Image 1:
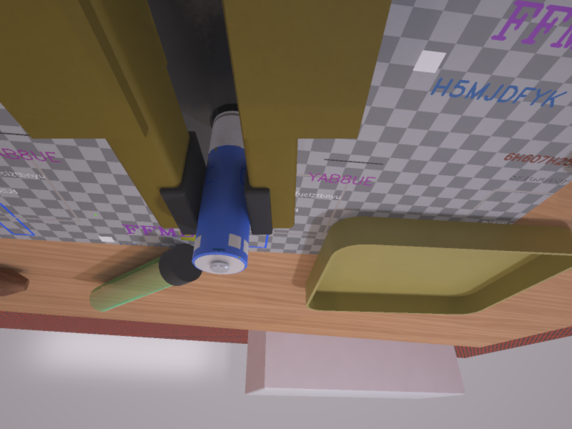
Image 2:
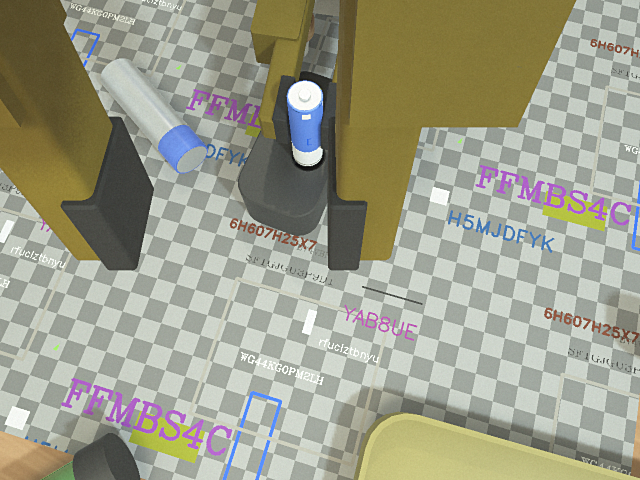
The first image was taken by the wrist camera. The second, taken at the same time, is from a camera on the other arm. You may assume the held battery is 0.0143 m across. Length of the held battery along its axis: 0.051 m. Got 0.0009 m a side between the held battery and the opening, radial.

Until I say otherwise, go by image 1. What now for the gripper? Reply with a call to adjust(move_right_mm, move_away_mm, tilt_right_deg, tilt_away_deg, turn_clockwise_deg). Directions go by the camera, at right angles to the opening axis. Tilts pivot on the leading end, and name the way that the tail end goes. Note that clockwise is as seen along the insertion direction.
adjust(0.2, 0.2, 0, 0, 0)
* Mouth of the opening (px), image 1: (235, 124)
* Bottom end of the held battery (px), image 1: (234, 126)
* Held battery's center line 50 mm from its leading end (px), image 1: (219, 265)
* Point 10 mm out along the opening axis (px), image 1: (233, 146)
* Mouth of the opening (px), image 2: (308, 154)
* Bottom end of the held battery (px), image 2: (307, 153)
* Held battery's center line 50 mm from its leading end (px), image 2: (304, 95)
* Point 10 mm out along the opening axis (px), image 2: (307, 145)
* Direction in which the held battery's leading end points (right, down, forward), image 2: [0.00, 0.29, 0.96]
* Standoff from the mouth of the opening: 1.5 mm
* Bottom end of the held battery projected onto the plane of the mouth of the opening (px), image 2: (307, 154)
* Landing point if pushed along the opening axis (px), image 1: (235, 123)
